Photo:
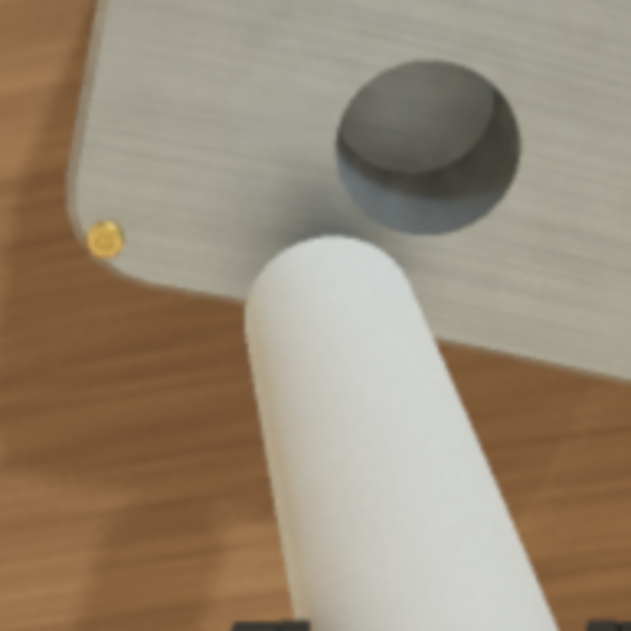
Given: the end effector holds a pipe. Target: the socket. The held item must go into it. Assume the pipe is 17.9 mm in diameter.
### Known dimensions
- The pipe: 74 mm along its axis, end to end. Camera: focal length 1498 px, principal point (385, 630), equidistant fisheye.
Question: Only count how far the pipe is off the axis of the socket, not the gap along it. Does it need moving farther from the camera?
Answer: No.
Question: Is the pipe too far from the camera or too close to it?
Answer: Too far from the camera, by 13.9 mm.
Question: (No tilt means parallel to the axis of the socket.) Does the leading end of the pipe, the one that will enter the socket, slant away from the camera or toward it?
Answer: toward
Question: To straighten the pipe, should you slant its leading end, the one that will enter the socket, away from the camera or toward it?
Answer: away
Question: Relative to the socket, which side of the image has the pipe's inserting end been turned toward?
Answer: Left
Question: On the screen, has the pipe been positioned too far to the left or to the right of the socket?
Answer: It has been positioned too far to the left.
